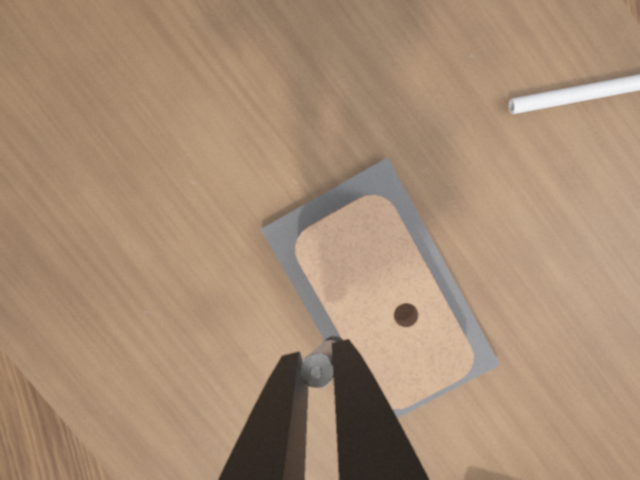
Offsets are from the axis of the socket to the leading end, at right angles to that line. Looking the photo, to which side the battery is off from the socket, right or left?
Left
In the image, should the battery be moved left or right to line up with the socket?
Right
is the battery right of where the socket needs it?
no
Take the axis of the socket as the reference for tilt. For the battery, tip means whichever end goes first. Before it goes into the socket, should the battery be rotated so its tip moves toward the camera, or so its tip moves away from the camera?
It should be rotated so its tip moves toward the camera.
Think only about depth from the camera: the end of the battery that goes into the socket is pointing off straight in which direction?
Away from the camera
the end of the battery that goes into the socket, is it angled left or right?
right
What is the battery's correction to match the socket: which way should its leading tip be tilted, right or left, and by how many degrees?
Left, 4 degrees
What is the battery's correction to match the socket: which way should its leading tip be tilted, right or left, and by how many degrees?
Left, 4 degrees
